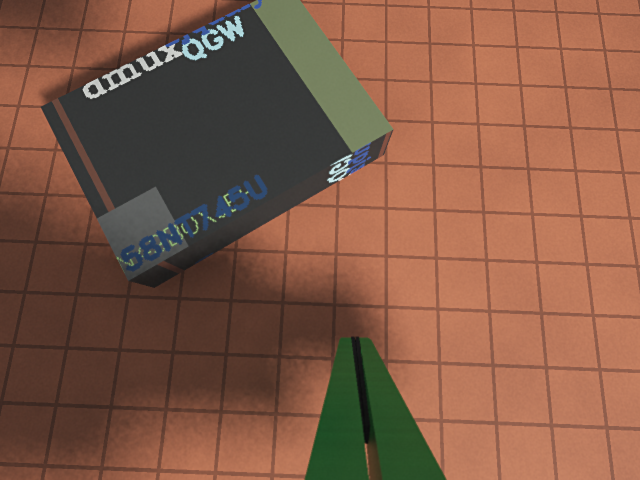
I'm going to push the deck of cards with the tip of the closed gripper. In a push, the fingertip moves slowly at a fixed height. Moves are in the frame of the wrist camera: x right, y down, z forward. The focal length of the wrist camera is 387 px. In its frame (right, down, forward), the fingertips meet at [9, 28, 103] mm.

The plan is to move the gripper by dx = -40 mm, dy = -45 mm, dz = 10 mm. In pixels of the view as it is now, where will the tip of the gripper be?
[213, 181]

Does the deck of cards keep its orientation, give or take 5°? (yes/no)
no

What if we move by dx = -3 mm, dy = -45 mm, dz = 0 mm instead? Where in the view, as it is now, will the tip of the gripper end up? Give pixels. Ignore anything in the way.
[343, 174]
